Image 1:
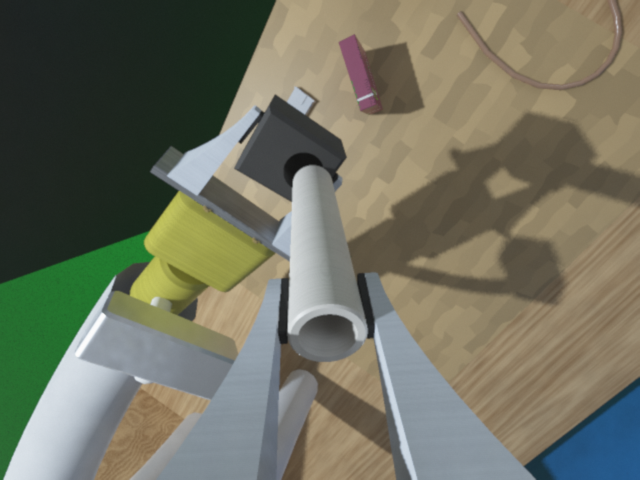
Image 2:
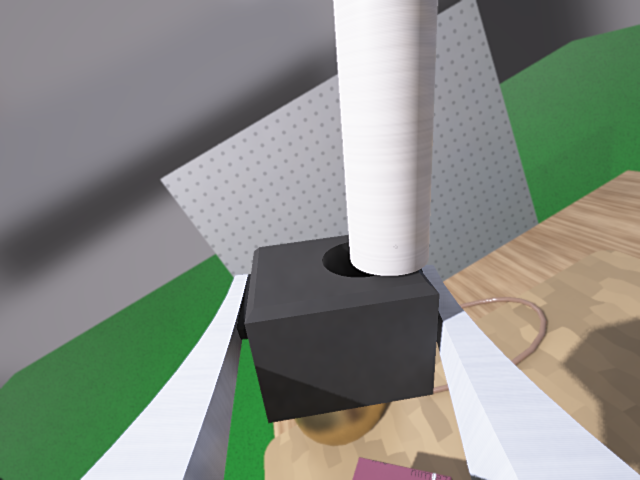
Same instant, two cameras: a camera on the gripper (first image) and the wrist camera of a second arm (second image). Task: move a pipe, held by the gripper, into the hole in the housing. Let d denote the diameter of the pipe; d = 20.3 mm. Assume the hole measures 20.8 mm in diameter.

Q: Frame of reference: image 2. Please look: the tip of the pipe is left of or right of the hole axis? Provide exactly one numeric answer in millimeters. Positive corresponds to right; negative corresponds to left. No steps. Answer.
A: 7.6
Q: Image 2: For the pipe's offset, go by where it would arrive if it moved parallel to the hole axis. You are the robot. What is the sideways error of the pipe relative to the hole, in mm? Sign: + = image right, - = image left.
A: +7.6 mm
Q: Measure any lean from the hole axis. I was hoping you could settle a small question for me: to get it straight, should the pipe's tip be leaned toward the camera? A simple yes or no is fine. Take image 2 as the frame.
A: No
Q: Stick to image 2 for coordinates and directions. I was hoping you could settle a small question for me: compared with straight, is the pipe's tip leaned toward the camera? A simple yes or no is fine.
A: Yes
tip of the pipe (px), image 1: (312, 184)
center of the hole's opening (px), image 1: (303, 172)
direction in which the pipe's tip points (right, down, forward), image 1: [-0.06, -0.51, 0.86]
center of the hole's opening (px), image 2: (360, 257)
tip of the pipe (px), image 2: (388, 256)
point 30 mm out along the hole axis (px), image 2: (354, 145)
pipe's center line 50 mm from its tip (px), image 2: (385, 41)
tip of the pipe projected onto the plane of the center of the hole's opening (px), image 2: (388, 258)
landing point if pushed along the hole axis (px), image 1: (312, 184)
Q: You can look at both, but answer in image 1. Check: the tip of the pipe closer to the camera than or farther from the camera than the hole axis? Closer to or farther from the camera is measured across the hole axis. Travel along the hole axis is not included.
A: farther
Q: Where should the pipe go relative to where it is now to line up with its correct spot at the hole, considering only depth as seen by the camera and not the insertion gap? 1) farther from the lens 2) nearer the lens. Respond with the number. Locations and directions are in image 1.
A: 2
